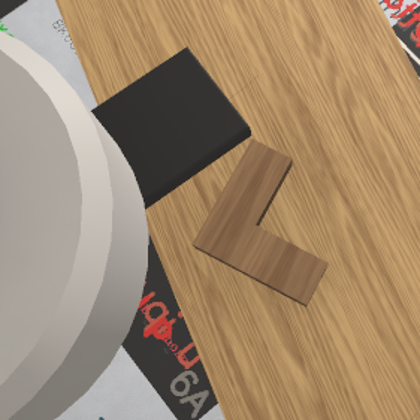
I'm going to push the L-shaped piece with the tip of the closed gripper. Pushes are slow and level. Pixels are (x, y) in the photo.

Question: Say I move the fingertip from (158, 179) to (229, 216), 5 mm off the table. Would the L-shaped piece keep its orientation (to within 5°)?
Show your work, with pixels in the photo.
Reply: In the photo, it goes mostly right.
The center of mass is at (258, 228).
The push's line passes through the center of mass.
Pushing right, through the center of mass, slides it with almost no turn.
Answer: Yes
